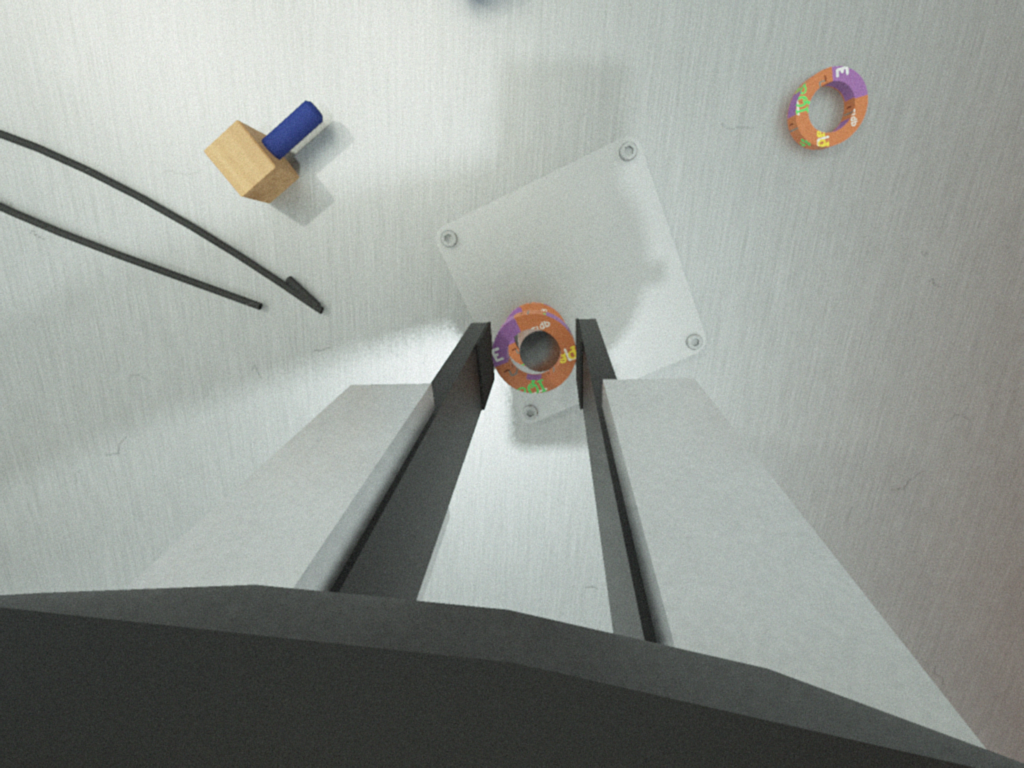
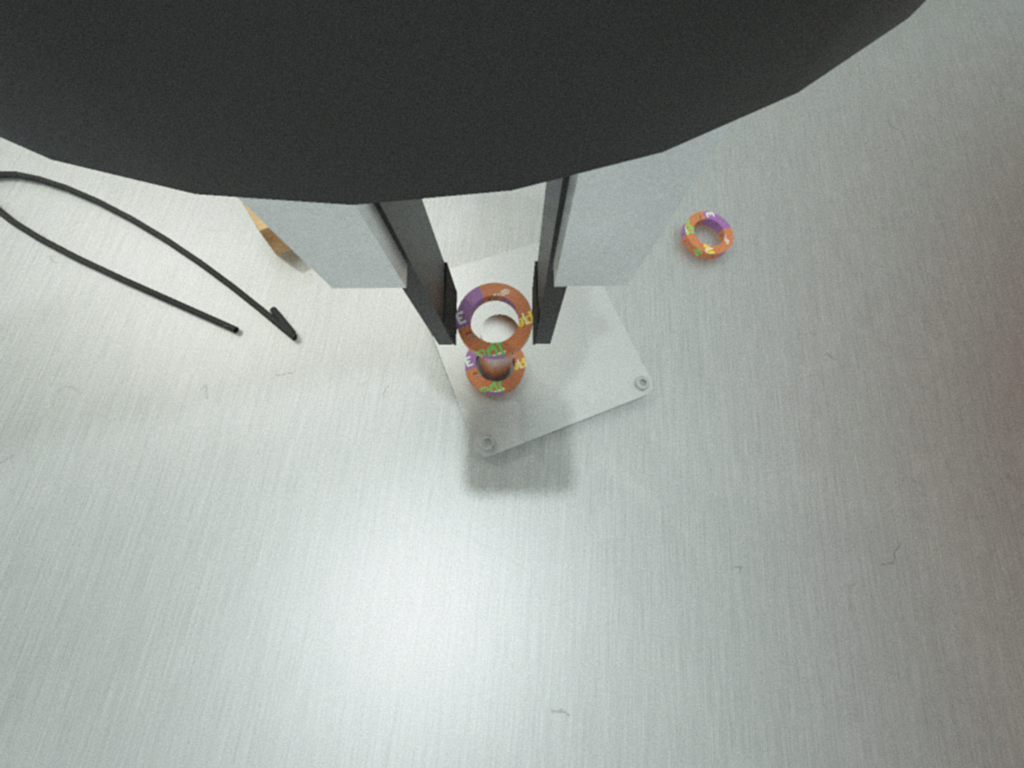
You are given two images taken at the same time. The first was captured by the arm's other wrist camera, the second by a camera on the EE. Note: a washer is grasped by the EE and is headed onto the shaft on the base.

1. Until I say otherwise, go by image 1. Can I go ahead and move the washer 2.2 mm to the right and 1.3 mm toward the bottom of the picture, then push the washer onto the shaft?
Not yet. Swing the washer's rear end 5° to the right and 8° toward the top of the picture, pivoting on its leading end. Then make that move, and push it straight on.
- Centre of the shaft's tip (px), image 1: (540, 351)
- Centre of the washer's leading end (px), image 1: (534, 349)
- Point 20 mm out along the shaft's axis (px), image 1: (544, 364)
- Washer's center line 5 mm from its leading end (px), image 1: (533, 354)
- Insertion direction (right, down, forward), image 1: [0.00, -0.26, 0.96]
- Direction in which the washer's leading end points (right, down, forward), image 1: [0.09, -0.39, 0.92]
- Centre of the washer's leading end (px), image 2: (495, 323)
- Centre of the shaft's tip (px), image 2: (500, 331)
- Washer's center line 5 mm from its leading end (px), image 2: (494, 319)
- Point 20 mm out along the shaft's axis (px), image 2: (504, 305)
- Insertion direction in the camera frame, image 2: [-0.09, 0.30, 0.95]
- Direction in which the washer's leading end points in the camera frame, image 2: [0.01, 0.18, 0.98]
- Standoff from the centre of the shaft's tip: 3.6 mm
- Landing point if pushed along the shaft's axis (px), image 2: (494, 327)
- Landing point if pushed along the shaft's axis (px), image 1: (533, 347)
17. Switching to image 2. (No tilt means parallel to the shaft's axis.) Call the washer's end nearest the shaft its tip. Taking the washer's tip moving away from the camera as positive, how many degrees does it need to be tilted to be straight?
-8°
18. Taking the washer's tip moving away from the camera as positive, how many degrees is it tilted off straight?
8°
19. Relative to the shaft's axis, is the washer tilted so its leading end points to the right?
Yes
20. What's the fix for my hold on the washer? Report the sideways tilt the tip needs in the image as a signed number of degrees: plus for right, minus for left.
-5°
